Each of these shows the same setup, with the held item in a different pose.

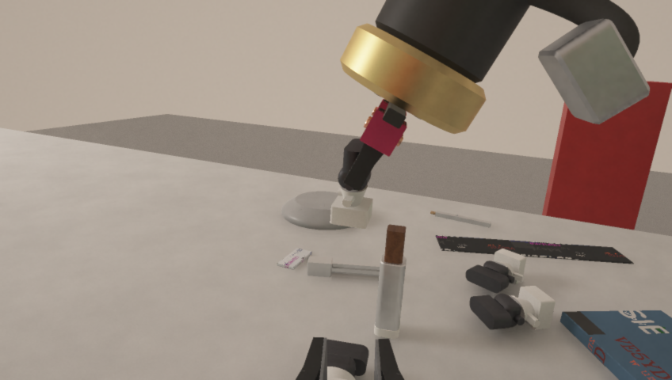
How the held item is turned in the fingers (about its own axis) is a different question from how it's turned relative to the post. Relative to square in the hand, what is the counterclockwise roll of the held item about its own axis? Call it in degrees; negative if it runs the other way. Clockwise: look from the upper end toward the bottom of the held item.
-5

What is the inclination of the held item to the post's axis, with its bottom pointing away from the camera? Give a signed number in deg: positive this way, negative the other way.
4

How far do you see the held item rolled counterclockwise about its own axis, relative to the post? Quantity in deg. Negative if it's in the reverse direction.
-2

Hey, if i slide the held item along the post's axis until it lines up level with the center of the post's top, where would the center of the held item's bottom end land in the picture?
(351, 223)

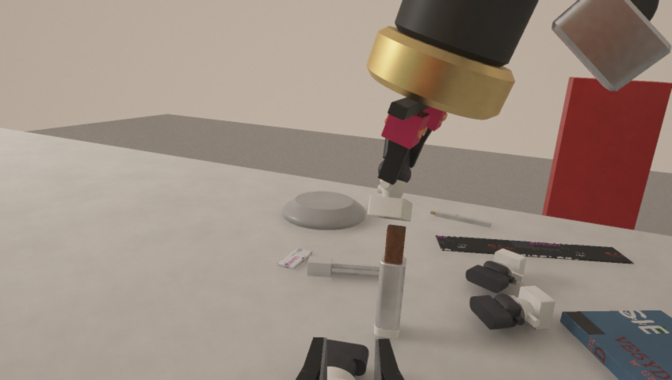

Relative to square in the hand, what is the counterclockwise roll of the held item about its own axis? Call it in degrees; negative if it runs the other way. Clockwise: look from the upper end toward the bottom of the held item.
1

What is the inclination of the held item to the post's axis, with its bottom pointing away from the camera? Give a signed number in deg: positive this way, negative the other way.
-24

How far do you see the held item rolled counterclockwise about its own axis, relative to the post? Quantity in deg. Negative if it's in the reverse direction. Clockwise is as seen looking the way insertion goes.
-13

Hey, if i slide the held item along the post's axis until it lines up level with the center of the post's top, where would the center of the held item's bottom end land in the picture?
(388, 227)

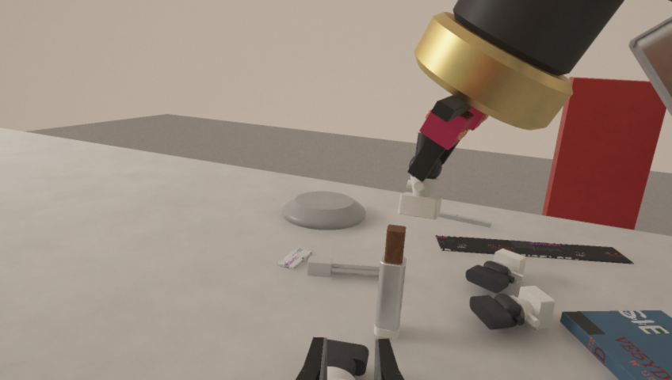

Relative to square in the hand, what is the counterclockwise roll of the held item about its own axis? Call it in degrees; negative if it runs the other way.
9

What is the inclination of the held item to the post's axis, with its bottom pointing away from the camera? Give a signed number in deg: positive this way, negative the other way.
-11

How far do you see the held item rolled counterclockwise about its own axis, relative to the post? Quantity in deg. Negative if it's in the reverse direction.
-9

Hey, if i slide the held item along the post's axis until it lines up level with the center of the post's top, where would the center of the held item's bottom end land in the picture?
(417, 231)

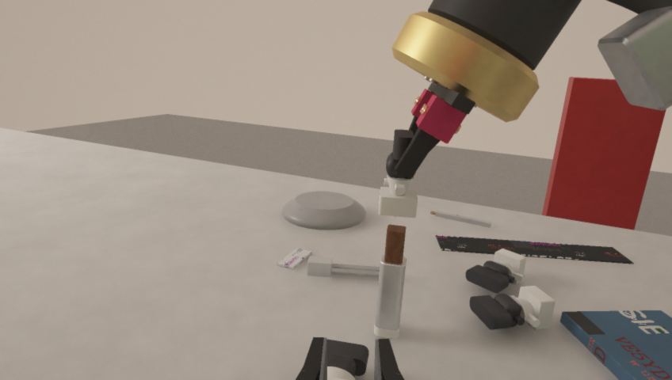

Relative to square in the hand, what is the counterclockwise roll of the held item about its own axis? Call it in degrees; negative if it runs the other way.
0

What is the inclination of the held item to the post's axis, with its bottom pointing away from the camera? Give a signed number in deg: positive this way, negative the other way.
0

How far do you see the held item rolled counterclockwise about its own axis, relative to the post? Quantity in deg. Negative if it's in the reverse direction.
5

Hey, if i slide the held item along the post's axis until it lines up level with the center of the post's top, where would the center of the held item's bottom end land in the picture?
(395, 226)

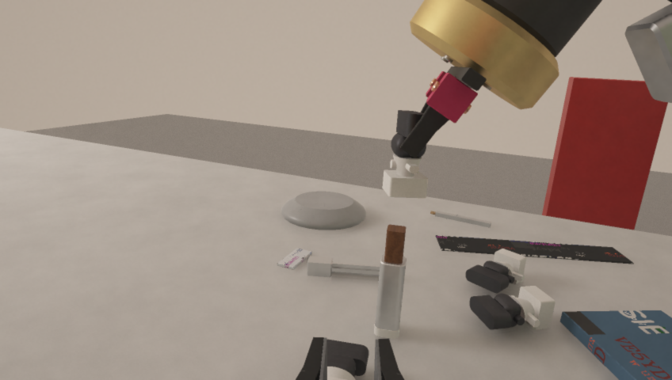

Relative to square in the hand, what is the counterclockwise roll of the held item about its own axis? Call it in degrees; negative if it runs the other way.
15

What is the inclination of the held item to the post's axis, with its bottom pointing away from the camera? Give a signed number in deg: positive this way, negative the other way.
-3

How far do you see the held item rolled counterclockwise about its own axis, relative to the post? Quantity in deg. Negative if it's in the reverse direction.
16

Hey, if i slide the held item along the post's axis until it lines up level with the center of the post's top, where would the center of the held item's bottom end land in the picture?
(400, 228)

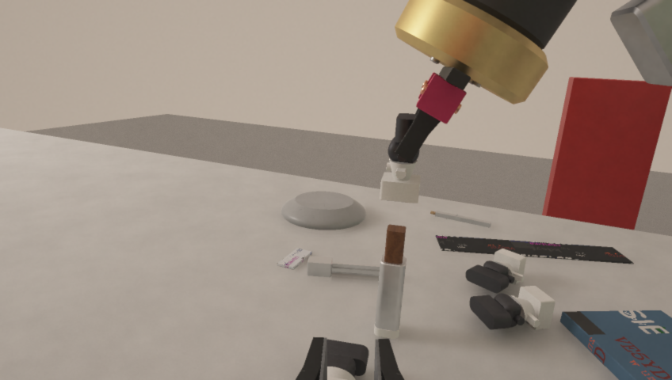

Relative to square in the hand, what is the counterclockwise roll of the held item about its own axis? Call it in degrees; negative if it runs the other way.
0

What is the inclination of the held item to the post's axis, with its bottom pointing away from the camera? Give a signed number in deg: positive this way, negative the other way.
0

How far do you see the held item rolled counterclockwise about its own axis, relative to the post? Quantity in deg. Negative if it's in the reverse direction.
0

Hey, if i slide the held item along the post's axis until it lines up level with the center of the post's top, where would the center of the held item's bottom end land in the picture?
(396, 228)

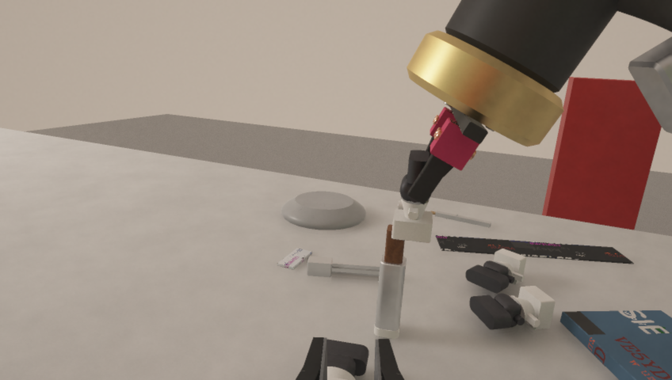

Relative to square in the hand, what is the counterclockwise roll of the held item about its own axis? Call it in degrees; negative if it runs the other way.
0

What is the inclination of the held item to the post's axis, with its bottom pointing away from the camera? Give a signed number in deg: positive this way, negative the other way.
0

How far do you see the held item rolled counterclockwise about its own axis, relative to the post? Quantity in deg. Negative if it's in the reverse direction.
0

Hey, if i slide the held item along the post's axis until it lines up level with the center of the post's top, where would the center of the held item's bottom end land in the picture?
(411, 234)

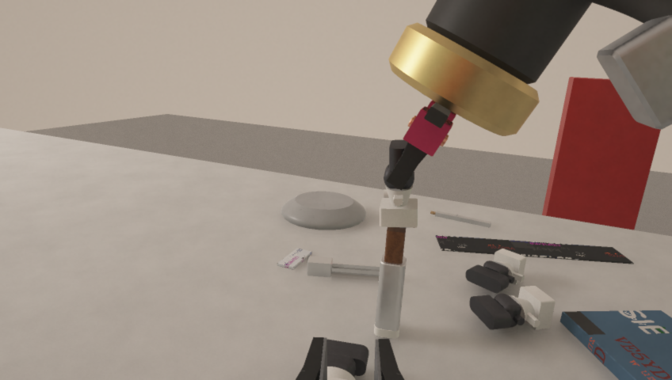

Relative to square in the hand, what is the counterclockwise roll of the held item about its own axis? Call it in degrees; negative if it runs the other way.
7

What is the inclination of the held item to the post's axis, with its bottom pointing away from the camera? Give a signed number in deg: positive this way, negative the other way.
0

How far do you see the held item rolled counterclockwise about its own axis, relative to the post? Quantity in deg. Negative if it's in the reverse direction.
2

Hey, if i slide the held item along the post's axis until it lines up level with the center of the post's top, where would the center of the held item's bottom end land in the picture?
(398, 227)
